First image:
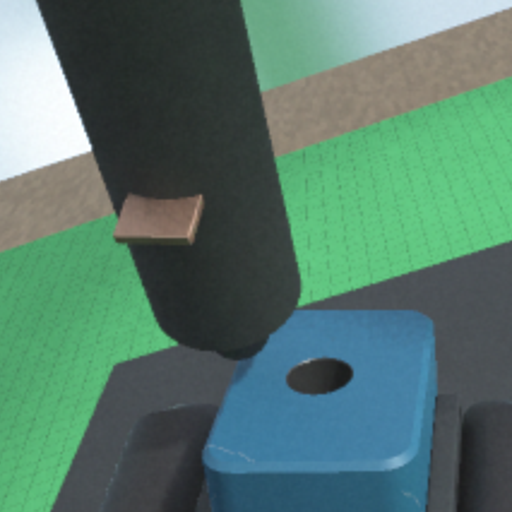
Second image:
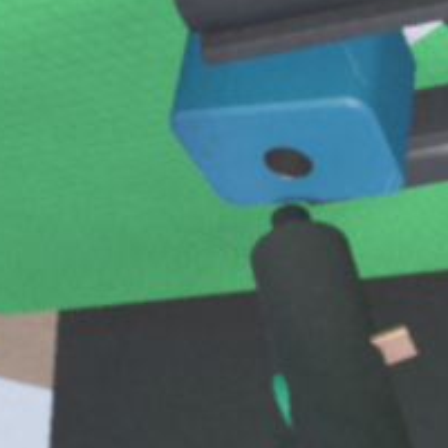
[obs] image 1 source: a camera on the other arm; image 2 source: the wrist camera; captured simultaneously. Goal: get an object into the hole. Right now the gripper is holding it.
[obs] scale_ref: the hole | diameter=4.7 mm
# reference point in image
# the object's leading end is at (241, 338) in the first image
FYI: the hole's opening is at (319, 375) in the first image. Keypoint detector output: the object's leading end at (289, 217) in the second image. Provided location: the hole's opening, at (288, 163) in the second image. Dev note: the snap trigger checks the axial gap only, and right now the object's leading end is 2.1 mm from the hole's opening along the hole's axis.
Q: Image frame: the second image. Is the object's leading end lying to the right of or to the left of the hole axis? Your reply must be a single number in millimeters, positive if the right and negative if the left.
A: 1.0
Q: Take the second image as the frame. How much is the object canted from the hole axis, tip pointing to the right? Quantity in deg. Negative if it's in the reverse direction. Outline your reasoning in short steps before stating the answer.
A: Tip at (289, 217)
20 mm back along its center line: (333, 370)
If it were straight, that would be at (263, 386)
The difference has a component of 65.7 px to the right
At about 10.62 px/mm, that's 65.7 / 10.62 = 6.2 mm
Its tail end leans asin(6.2 / 20) = 18° that way, so its tip points to the left
So: -18
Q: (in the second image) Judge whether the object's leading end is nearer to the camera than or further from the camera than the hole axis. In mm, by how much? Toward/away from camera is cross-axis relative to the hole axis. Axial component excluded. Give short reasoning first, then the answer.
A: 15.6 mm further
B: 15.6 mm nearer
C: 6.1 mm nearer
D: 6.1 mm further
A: The second image: tip at (289, 217), hole at (288, 163)
The first image: tip at (241, 338), hole at (319, 375)
Let g be the gap along the axis, d the offset away from the second image's camera, and s the offset to the right in the second image
s ≈ 1.0 mm
In the second image it looks 5.3 mm out along the axis: 0.8 g + 0.61 d = 5.3
In the first image it looks -5.4 mm across the axis (right is positive): -0.78 d - 0.63 s = -5.4
Solving: g = 2.0 mm, d = 6.1 mm
So: D
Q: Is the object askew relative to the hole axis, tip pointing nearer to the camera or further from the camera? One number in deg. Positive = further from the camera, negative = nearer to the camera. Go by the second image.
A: 10
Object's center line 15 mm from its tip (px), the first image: (199, 196)
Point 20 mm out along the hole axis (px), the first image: (292, 120)
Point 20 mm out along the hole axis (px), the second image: (260, 335)
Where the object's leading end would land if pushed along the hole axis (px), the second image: (292, 200)
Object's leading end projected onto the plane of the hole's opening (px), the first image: (244, 362)
